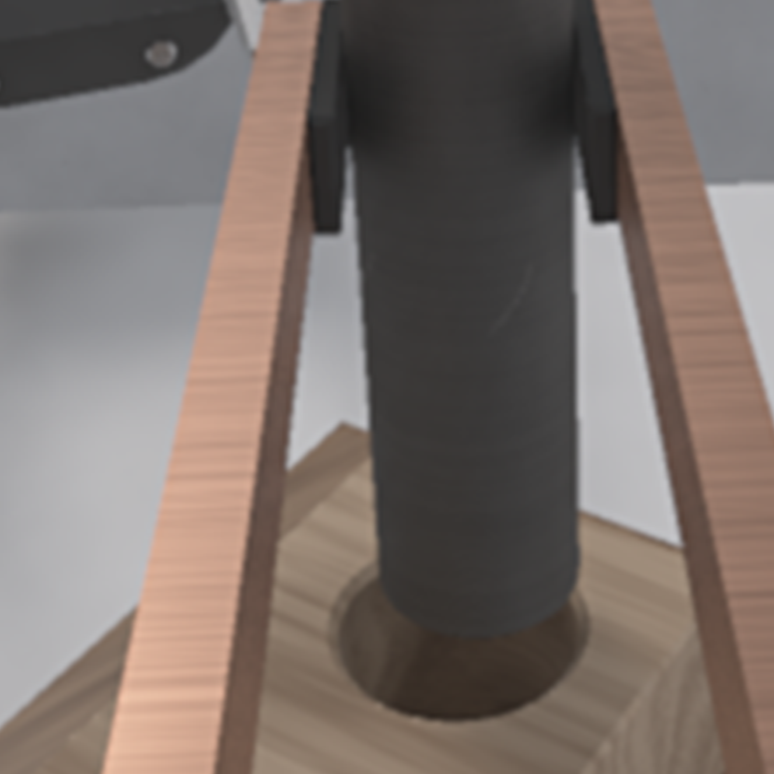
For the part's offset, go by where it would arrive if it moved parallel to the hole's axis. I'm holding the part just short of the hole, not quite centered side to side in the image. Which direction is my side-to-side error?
Rightward.
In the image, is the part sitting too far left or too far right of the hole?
Right
